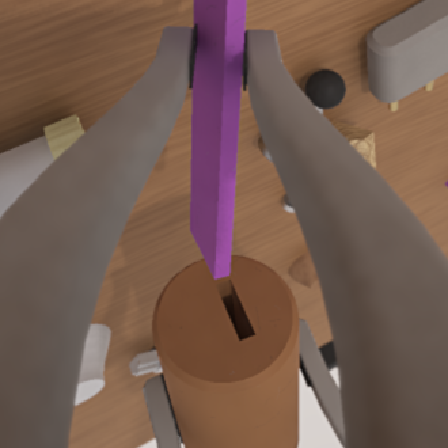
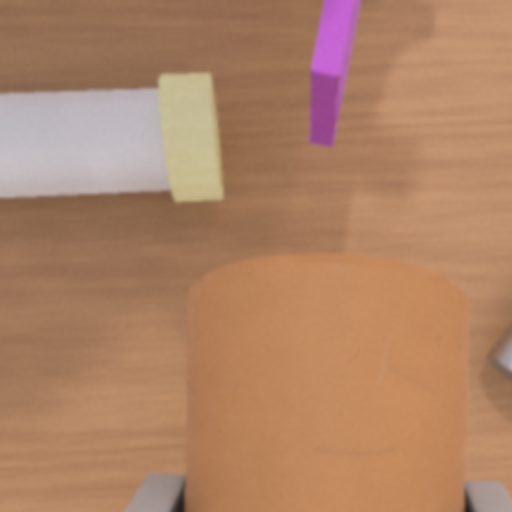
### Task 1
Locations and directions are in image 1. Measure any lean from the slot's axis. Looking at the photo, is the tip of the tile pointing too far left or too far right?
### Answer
It's pointing too far left.
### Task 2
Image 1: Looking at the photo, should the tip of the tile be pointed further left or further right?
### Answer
It should be pointed further right.
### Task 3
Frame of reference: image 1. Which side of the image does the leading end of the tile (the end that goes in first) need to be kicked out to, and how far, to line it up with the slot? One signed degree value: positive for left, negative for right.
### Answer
-8°
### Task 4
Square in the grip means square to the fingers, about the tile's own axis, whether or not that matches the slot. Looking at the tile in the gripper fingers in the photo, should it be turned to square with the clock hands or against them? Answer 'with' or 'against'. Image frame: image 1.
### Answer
with
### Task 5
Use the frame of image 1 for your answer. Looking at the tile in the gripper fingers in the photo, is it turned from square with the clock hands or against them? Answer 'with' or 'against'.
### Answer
against
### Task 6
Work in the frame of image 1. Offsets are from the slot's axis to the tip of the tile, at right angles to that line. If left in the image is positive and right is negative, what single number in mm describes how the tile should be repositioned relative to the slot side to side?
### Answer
-5 mm
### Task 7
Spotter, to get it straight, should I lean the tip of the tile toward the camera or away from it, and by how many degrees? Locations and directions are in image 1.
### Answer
Away from the camera, 7°
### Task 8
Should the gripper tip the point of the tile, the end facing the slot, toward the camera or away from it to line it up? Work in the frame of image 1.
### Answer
Away from it
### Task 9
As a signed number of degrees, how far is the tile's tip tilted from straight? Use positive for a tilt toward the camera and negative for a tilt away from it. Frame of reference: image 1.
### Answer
+7°
